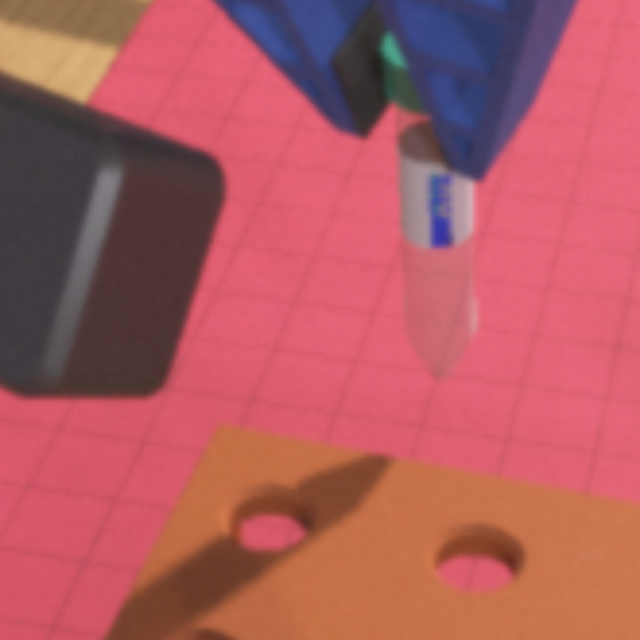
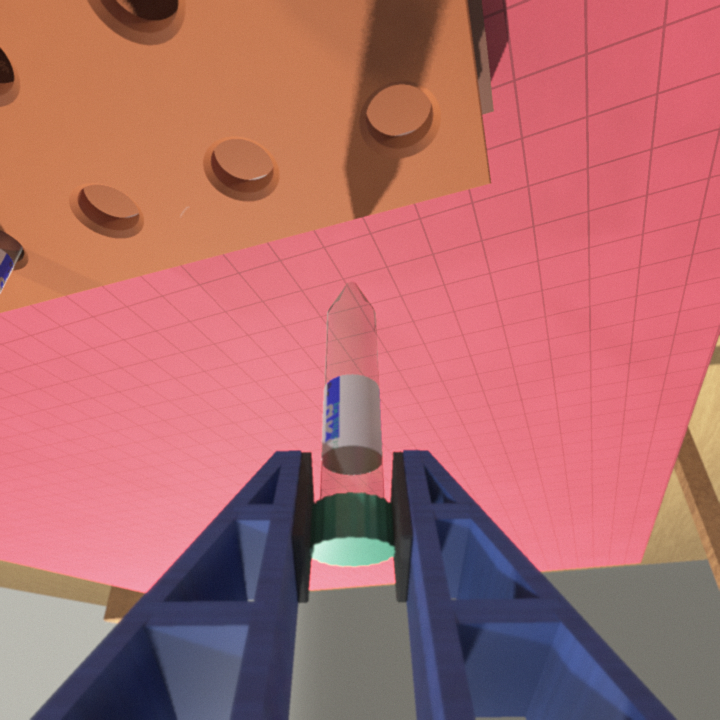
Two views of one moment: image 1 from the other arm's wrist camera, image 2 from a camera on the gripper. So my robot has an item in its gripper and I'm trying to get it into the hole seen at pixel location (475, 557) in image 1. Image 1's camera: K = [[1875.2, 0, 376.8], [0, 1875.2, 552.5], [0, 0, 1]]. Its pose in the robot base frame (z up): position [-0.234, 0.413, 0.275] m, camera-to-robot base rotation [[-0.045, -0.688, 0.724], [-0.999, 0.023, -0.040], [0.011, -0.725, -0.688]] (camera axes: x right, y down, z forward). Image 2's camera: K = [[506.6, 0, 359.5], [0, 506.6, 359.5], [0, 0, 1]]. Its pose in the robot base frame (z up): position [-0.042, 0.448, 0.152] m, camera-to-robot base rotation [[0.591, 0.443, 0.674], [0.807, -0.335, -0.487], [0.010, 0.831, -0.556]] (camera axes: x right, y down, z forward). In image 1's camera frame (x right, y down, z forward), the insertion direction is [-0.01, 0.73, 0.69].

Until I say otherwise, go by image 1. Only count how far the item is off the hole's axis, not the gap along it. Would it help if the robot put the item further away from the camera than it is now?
No

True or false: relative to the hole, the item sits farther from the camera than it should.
True

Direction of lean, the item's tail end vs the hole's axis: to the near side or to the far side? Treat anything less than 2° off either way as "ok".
near side

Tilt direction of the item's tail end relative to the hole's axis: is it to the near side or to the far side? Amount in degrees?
near side, 5°

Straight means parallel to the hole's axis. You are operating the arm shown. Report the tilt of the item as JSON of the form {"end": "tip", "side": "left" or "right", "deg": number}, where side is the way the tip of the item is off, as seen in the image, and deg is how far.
{"end": "tip", "side": "right", "deg": 3}

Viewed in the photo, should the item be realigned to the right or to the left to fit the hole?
Right
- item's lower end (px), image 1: [441, 375]
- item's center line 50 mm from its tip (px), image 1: [434, 151]
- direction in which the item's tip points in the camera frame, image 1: [0.05, 0.67, 0.74]
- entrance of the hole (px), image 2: [241, 171]
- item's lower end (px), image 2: [351, 285]
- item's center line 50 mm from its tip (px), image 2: [352, 452]
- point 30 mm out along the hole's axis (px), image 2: [223, 264]
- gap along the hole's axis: 11 mm
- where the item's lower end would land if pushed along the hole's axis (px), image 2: [351, 257]
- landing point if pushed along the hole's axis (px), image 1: [439, 420]

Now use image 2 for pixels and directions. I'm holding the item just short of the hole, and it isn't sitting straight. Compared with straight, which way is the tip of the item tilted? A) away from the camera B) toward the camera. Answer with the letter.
A

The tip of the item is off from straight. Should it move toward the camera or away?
toward
